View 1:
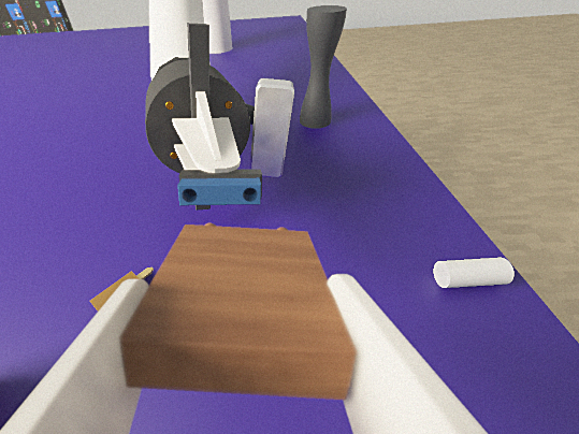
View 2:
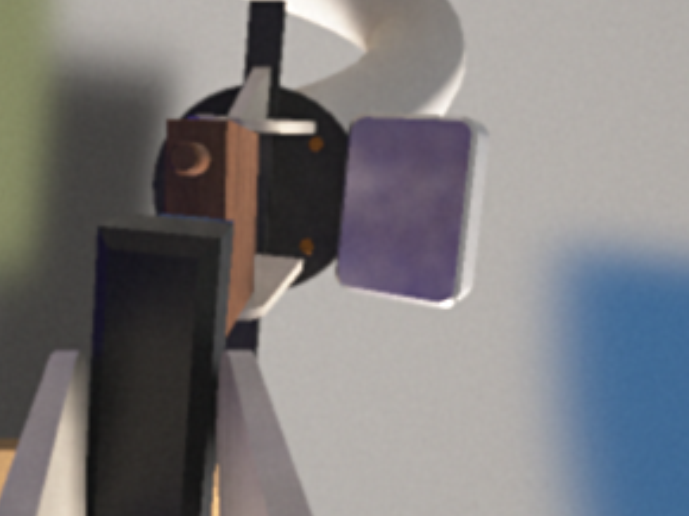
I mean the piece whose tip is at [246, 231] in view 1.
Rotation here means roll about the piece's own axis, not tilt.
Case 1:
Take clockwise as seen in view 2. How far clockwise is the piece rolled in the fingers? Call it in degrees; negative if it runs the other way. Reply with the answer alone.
-3
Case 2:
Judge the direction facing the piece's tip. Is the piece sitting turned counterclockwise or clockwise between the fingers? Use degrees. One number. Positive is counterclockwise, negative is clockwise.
+3
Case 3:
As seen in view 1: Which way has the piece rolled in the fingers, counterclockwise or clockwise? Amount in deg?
Clockwise, 3°
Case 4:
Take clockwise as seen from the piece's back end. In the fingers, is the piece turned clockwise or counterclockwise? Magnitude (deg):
Clockwise, 3°
